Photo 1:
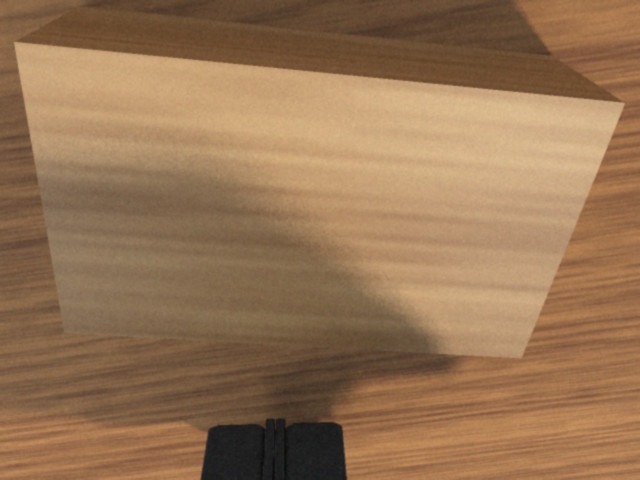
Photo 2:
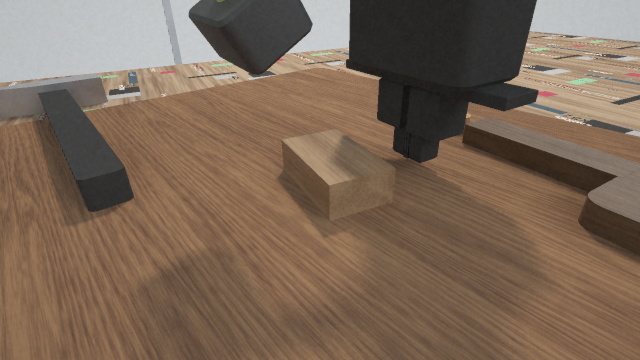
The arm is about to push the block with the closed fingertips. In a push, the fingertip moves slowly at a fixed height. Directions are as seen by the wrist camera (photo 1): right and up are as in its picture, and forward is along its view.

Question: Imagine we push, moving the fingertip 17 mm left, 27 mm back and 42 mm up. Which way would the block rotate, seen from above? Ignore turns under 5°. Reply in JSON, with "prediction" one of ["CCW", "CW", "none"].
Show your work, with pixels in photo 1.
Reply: The push goes from (277, 444) to (145, 227).
In photo 1, it goes mostly up.
The center of mass is at (313, 191). Projected to the push's height, it's at (312, 180).
The push's line passes left of the center of mass.
Pushing up, left of the center of mass, turns it clockwise.
Answer: {"prediction": "CW"}

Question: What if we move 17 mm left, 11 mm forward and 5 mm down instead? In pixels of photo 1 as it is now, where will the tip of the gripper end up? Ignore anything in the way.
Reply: (201, 451)

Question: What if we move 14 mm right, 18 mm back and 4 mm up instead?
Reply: (352, 460)

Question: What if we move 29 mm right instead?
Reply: (427, 444)
